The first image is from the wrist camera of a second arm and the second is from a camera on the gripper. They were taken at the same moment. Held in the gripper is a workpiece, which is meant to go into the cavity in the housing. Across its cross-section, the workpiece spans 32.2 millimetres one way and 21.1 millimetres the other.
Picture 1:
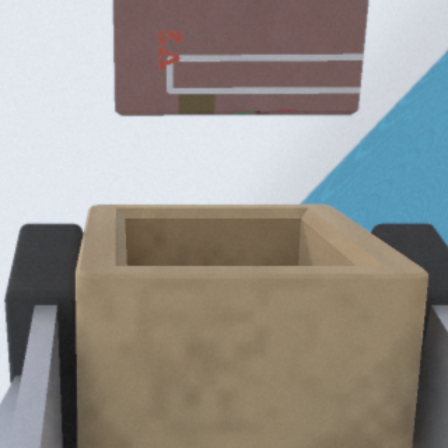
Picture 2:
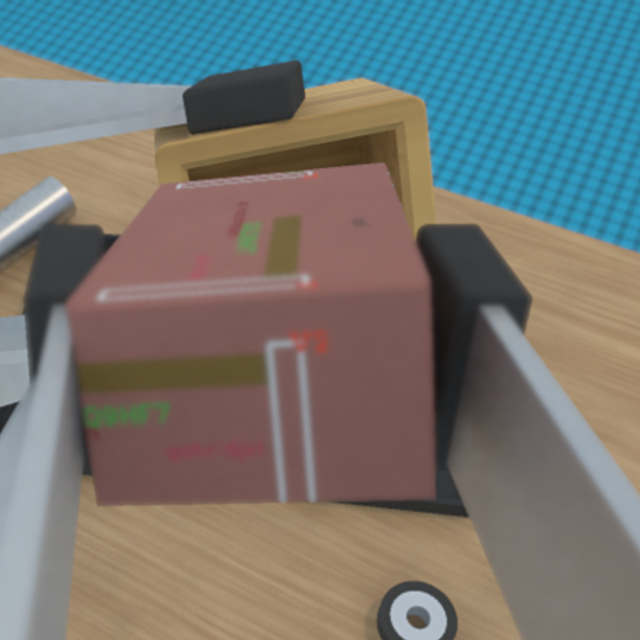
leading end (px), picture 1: (227, 81)
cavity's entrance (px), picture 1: (227, 232)
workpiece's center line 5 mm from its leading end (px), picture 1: (229, 30)
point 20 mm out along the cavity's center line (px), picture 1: (234, 48)
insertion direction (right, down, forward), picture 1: [0.00, 0.96, 0.28]
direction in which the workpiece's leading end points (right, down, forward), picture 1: [0.02, 0.90, 0.44]
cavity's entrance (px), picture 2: (300, 219)
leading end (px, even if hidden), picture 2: (276, 242)
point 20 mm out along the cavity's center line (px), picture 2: (321, 249)
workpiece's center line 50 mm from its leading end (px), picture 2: (255, 369)
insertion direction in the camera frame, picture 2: [0.02, -0.33, 0.94]
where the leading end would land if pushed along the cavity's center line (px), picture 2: (263, 218)
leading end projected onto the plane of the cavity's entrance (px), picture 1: (222, 242)
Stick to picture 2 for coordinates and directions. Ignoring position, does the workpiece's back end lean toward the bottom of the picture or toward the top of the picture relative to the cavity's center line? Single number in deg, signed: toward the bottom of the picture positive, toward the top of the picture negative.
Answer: 1
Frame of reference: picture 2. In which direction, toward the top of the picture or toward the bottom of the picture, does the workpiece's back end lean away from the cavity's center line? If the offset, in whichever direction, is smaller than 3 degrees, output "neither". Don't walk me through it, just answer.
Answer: neither
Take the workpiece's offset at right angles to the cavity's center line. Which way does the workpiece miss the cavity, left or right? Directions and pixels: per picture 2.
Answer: left
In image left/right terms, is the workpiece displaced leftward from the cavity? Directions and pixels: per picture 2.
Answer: Yes
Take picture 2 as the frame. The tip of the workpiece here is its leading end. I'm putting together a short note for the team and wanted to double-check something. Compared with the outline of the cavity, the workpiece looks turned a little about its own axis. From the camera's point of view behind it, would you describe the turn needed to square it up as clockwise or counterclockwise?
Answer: Counterclockwise
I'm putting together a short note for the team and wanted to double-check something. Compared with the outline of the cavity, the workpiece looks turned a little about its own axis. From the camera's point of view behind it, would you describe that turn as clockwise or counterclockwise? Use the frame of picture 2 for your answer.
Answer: Clockwise
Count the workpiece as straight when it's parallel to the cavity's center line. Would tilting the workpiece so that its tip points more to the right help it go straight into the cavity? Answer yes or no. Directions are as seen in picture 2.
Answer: no
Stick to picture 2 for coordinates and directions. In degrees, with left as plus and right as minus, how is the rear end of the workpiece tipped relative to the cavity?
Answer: +10°
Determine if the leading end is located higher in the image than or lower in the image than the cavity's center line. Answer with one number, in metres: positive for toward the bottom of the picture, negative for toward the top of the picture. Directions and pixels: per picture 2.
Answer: 0.000
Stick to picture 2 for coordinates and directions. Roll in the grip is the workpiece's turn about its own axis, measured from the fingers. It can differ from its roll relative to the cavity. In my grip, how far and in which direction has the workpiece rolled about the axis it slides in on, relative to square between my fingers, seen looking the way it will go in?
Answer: 7° counterclockwise
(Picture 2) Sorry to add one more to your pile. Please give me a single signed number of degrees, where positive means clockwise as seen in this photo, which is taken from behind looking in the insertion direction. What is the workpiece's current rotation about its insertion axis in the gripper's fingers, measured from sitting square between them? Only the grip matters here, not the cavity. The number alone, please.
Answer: -7
